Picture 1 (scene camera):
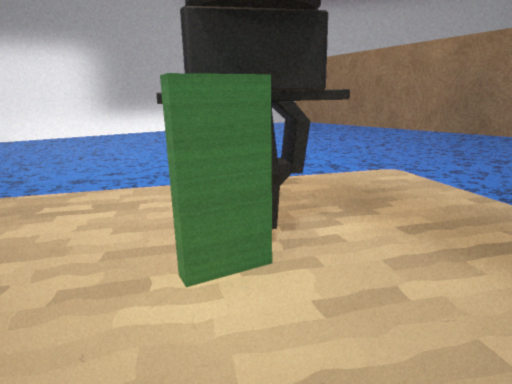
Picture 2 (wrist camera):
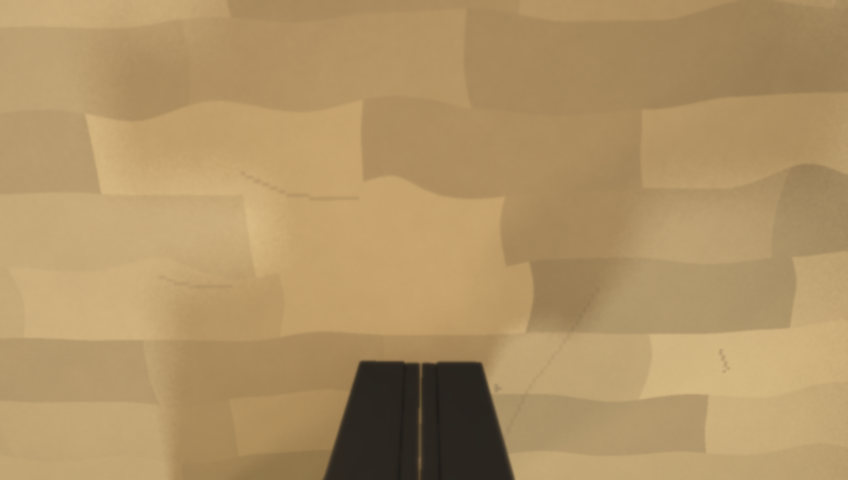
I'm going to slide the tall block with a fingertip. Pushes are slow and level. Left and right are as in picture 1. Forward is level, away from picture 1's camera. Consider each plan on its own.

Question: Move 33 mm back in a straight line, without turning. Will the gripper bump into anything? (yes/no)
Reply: yes

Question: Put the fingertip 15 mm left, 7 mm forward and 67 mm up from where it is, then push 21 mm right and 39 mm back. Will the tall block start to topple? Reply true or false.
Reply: true

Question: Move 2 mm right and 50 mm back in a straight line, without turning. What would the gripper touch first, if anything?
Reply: The tall block

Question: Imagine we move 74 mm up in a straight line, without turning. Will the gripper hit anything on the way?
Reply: No
